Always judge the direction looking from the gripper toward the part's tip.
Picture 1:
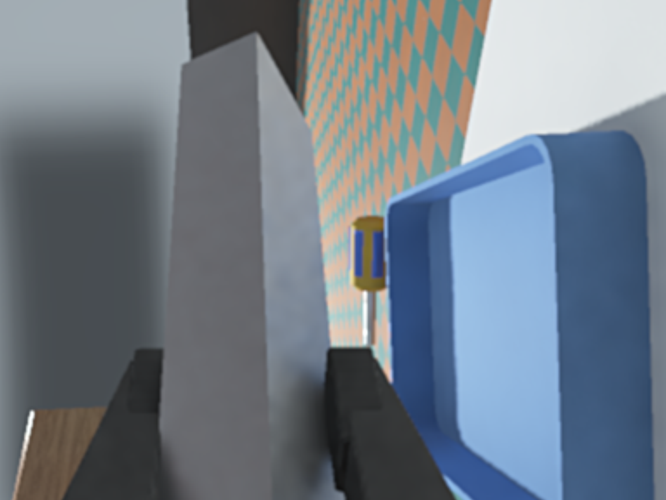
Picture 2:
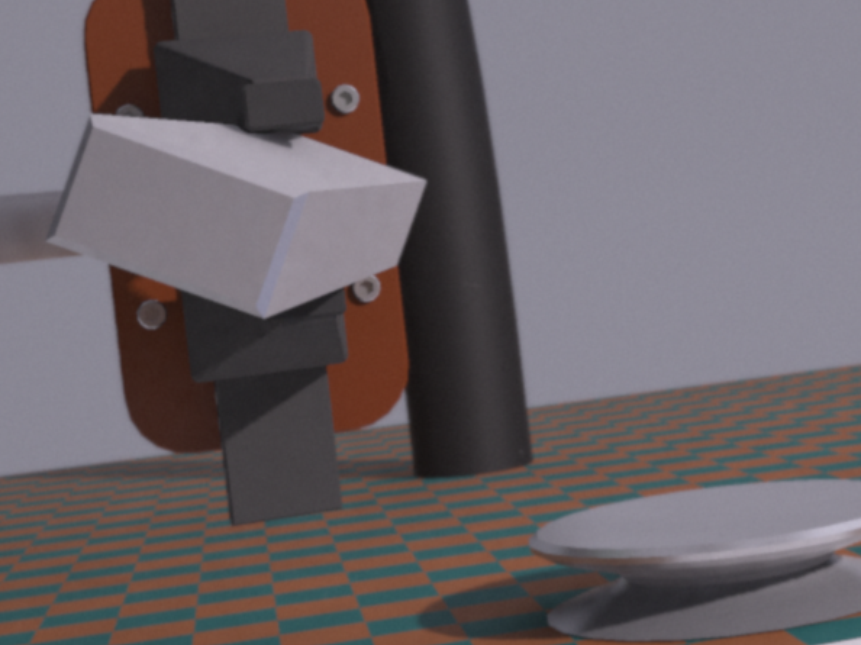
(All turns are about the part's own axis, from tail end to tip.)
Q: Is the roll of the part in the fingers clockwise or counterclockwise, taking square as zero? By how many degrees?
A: counterclockwise, 26°
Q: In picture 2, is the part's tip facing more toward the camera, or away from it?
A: toward
